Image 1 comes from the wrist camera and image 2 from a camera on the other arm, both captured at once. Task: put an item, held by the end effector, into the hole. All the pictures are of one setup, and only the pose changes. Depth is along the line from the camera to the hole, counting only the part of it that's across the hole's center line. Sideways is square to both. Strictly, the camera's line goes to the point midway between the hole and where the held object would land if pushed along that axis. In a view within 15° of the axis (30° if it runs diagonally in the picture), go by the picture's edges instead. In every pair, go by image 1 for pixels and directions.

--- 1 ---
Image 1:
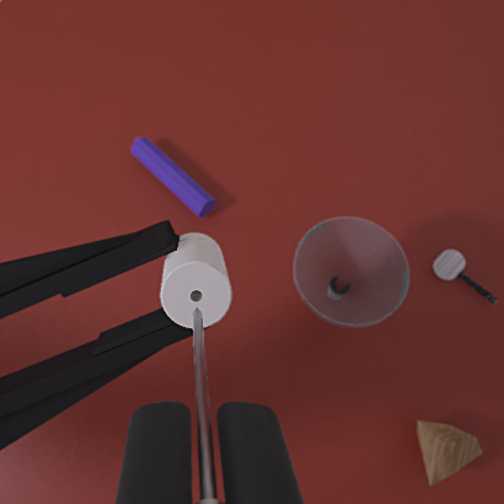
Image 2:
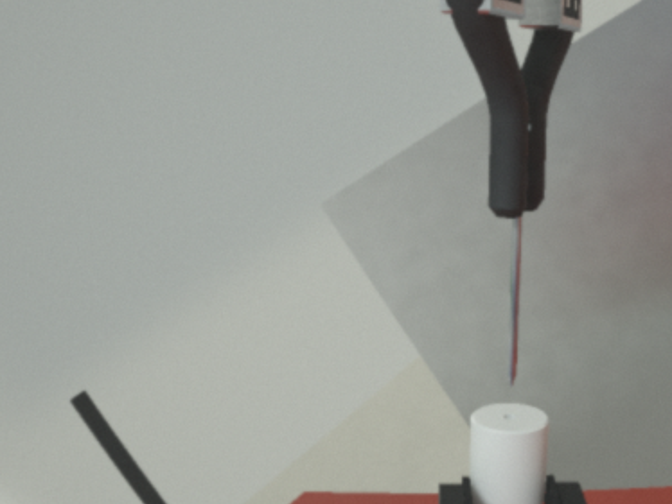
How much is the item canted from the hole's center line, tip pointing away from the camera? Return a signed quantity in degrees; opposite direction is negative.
0
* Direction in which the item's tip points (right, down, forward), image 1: [-0.01, -0.17, 0.99]

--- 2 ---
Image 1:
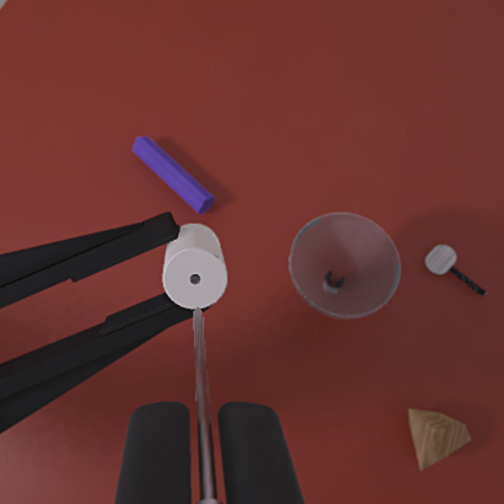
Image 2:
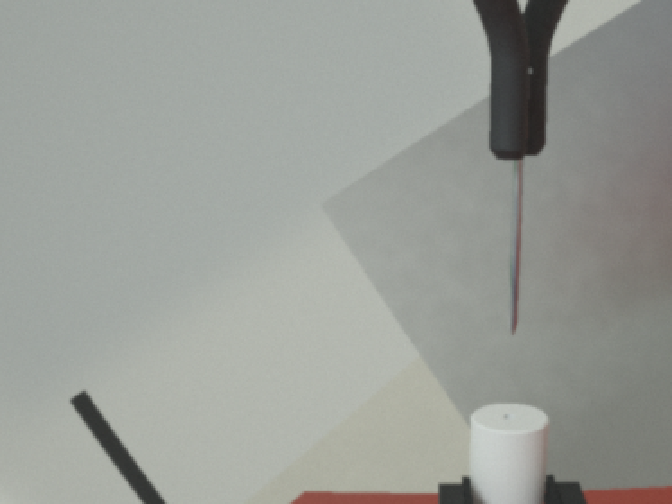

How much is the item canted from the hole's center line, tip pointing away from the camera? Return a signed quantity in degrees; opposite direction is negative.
0
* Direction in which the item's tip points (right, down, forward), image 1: [-0.01, -0.18, 0.98]

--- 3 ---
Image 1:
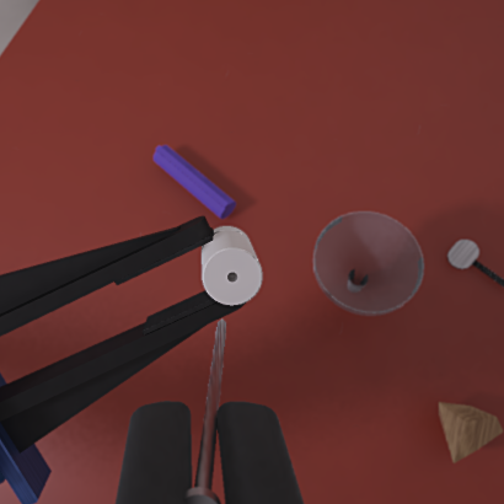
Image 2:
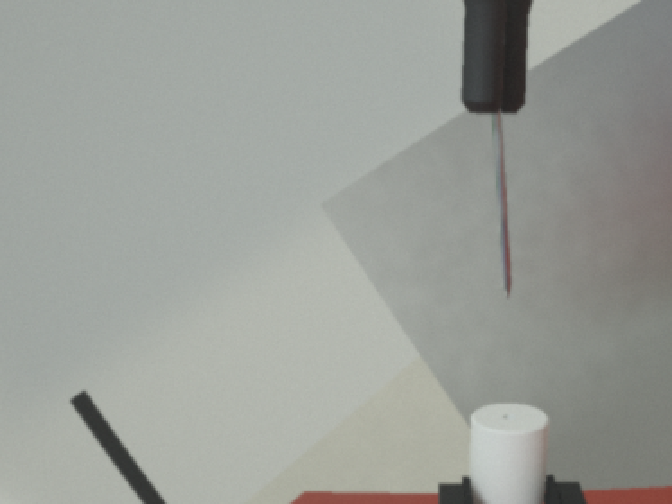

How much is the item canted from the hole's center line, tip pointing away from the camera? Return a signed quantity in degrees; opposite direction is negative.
4
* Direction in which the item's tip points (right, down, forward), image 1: [0.11, -0.10, 0.99]

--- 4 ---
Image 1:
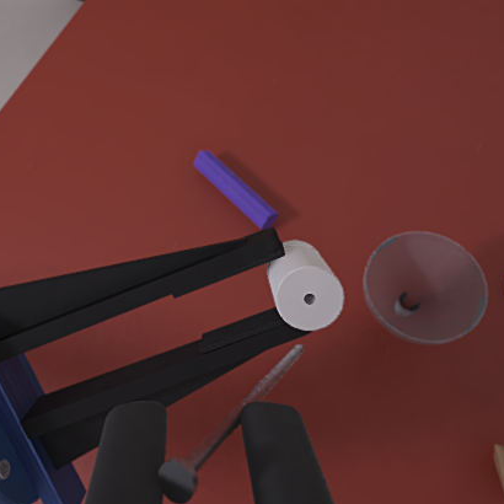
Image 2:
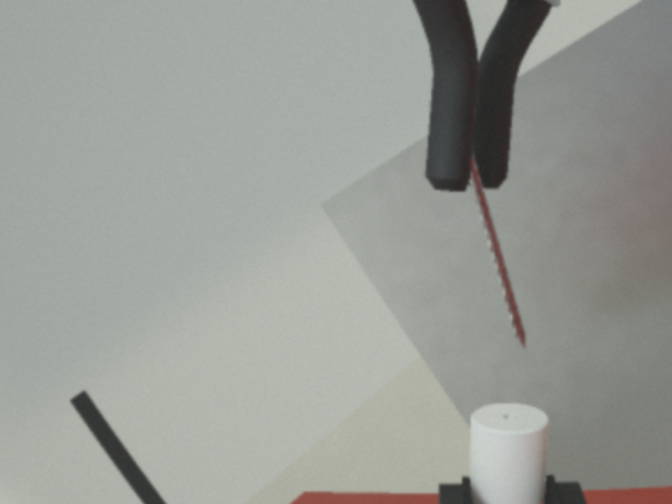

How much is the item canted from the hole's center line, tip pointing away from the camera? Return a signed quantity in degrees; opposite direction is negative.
17
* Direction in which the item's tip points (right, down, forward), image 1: [0.46, 0.02, 0.89]

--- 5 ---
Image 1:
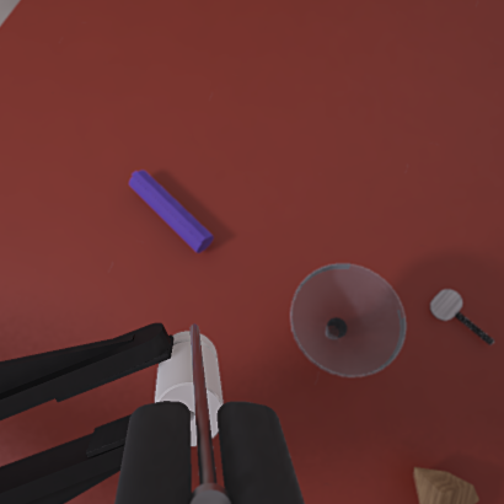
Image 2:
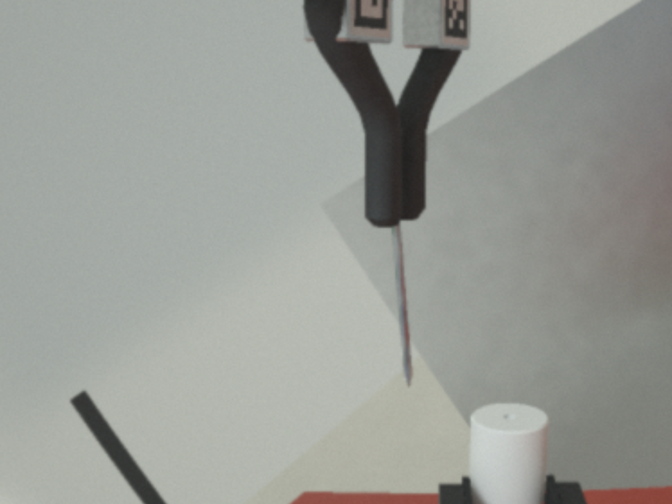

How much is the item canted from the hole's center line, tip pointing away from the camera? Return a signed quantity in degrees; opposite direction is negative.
6
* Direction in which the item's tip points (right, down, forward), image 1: [-0.02, -0.08, 1.00]

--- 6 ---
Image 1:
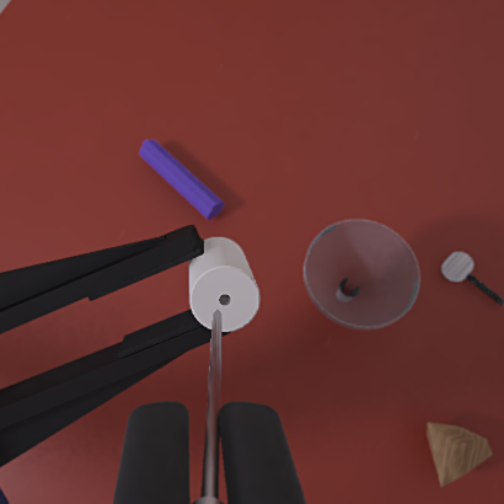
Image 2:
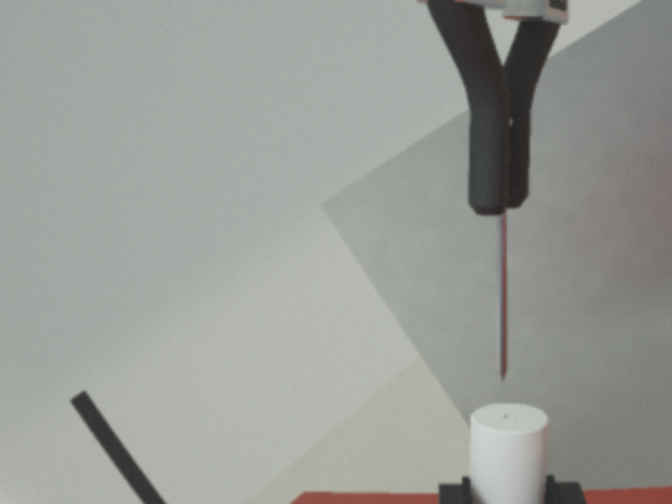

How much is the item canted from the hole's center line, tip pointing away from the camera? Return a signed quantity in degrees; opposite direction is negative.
1
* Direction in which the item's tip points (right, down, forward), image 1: [0.08, -0.16, 0.98]
